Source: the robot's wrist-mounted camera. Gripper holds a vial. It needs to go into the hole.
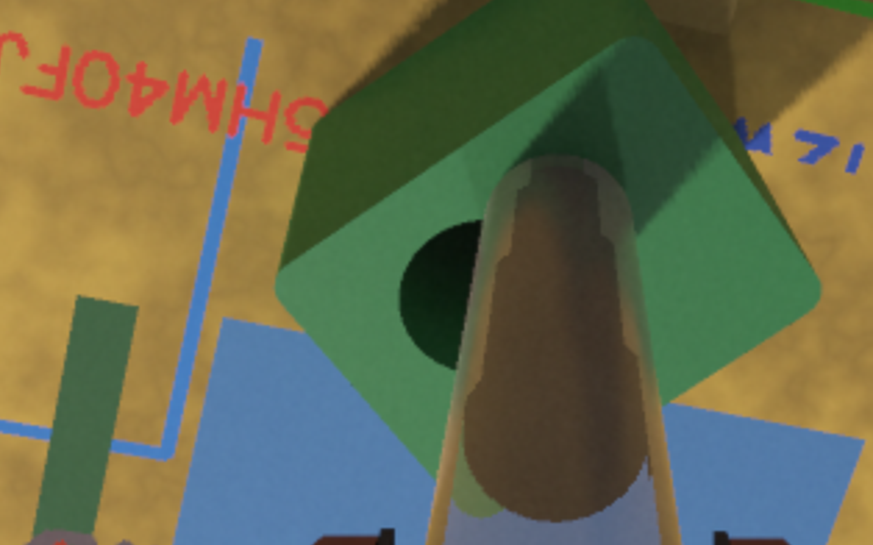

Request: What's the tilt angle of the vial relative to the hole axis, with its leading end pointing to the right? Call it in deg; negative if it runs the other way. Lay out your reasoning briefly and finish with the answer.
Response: Leading end at (558, 223)
50 mm back along its center line: (556, 366)
If it were straight, that would be at (593, 409)
The difference has a component of 32.3 px to the left
At about 8.96 px/mm, that's 32.3 / 8.96 = 3.6 mm
Its rear end leans asin(3.6 / 50) = 4° that way, so its leading end points to the right
Answer: 4

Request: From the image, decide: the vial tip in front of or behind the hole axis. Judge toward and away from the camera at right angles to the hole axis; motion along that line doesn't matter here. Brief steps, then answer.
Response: Leading end at (558, 223), hole at (485, 298)
Gap along the axis ≈ 1.5 mm
Pushed straight in, it lands at (557, 219)
Its miss has a component of 68.7 px toward the viewer
Scale that way ≈ 6.14 px/mm
Offset = 68.7 / 6.14 = 11.2 mm
Answer: in front

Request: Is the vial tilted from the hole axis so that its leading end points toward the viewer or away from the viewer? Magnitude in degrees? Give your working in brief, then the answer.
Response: Leading end at (558, 223)
50 mm back along its center line: (556, 366)
If it were straight, that would be at (593, 409)
The difference has a component of 45.2 px toward the viewer
At about 7.85 px/mm, that's 45.2 / 7.85 = 5.8 mm
Its rear end leans asin(5.8 / 50) = 7° that way, so its leading end points away from the viewer
Answer: away, 7°

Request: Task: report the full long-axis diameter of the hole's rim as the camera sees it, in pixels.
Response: 172 px

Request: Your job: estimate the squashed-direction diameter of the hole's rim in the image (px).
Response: 154 px

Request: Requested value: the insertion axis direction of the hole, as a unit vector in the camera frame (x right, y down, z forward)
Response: [-0.10, -0.31, 0.95]

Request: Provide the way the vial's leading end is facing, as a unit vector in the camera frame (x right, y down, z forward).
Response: [-0.01, -0.21, 0.98]

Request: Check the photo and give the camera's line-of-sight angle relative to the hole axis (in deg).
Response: 27°
